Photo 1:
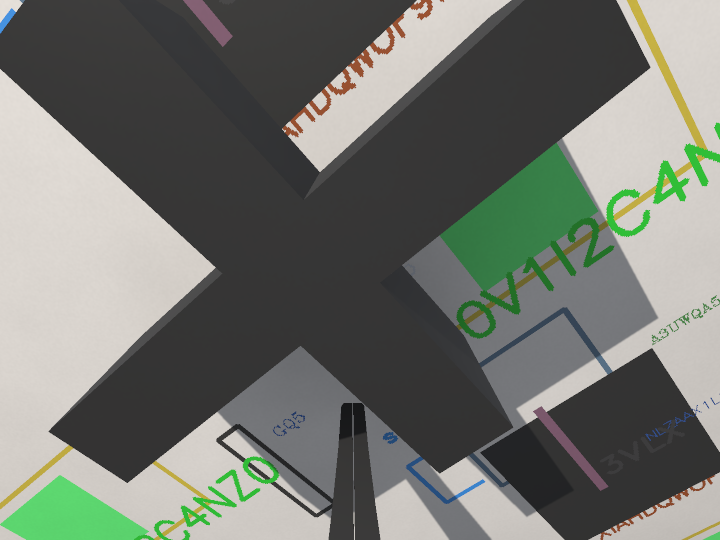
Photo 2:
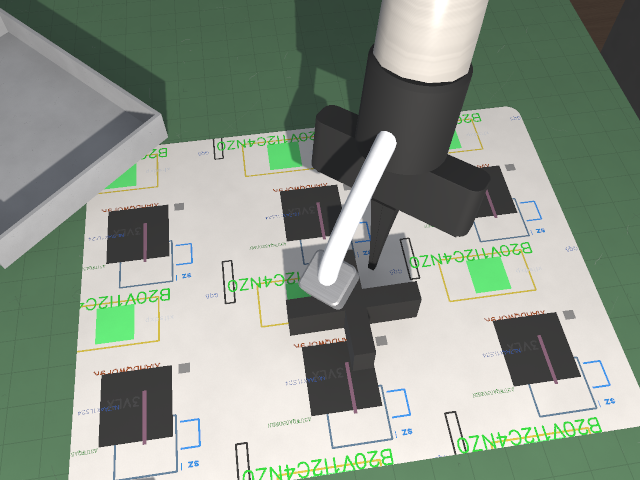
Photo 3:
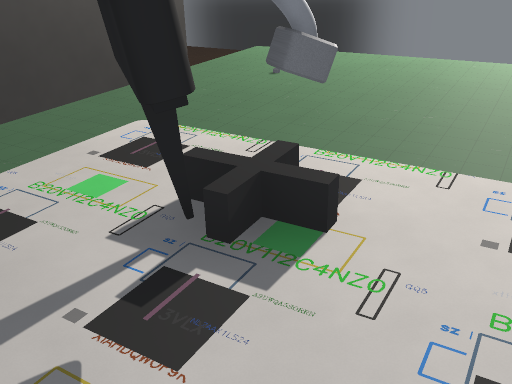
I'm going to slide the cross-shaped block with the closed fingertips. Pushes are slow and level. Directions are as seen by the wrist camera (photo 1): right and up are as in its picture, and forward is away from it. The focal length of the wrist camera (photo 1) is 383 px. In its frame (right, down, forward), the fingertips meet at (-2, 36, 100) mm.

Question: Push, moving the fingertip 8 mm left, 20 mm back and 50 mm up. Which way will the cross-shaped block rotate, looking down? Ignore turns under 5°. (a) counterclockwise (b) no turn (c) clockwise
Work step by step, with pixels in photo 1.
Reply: The push goes from (352, 408) to (312, 200).
In photo 1, it goes mostly up.
The center of mass is at (311, 246). Projected to the push's height, it's at (315, 232).
The push's line passes through the center of mass.
Pushing up, through the center of mass, slides it with almost no turn.
Answer: b
